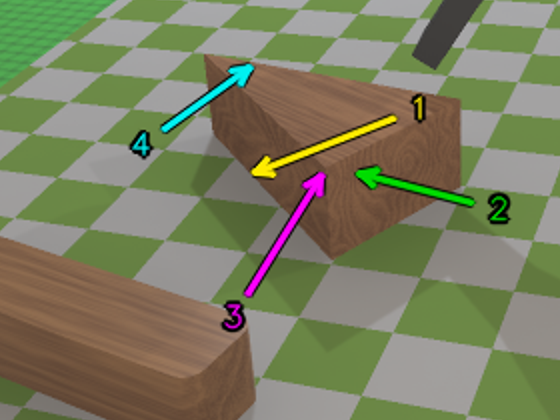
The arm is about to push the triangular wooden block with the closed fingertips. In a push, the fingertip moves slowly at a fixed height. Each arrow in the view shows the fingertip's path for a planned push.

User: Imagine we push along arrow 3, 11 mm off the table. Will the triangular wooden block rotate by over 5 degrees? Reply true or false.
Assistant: true
